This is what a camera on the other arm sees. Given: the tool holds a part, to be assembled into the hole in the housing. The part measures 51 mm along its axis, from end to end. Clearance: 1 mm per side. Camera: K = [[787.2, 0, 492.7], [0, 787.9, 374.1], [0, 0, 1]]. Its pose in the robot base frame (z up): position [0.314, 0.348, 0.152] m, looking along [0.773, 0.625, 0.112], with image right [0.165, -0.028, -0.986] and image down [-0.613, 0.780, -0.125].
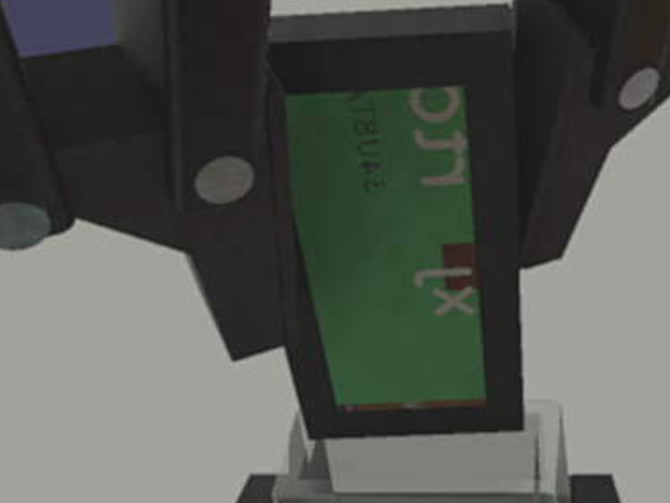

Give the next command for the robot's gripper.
Tilt the part's back end 3 degrees to the right, pivoting on its leading end. Shift the part 3.4 mm toward the viewer. Then guide it straight in.
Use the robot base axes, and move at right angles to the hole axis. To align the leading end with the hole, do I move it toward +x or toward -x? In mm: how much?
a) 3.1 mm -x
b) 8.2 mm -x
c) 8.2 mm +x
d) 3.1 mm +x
a
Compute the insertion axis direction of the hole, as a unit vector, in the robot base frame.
[0.00, 1.00, -0.03]
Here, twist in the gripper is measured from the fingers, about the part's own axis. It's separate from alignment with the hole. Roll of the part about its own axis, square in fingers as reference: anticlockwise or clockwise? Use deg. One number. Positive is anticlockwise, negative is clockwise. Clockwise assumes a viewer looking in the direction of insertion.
-31
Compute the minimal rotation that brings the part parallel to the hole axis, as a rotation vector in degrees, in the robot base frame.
[3, 0, 0]
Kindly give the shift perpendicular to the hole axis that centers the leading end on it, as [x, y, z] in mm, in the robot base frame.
[-3.1, 0.0, -1.6]
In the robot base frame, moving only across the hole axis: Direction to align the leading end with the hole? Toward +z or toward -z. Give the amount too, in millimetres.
1.6 mm -z
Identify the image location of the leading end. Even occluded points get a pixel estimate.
[418, 411]
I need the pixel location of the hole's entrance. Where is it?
[425, 444]
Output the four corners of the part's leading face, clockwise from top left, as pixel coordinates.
[320, 393], [522, 384], [525, 431], [308, 440]
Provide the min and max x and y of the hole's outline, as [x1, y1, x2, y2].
[304, 415, 540, 475]
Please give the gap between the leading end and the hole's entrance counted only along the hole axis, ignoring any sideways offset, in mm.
3.0
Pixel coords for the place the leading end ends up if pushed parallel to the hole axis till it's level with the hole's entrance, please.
[420, 428]
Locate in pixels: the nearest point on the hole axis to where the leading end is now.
[424, 428]
